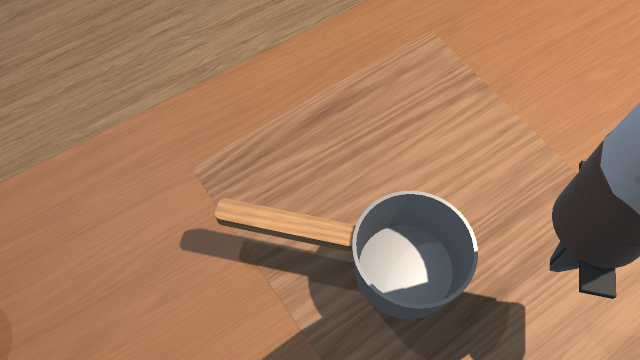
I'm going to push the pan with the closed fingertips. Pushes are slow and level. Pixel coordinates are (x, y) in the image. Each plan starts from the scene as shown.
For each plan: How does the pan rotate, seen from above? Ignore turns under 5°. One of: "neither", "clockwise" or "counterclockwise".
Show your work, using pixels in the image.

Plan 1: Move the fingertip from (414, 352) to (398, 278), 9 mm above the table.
Center of mass: (398, 258)
The line of the push goes through the center of mass.
That leaves almost no lever to turn it.
Answer: neither

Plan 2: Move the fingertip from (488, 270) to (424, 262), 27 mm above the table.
Center of mass: (398, 258)
Looking along the push, its line passes 1 mm left of the center of mass.
That leaves almost no lever to turn it.
Answer: neither

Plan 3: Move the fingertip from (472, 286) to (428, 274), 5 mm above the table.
Center of mass: (398, 258)
The line of the push goes through the center of mass.
That leaves almost no lever to turn it.
Answer: neither
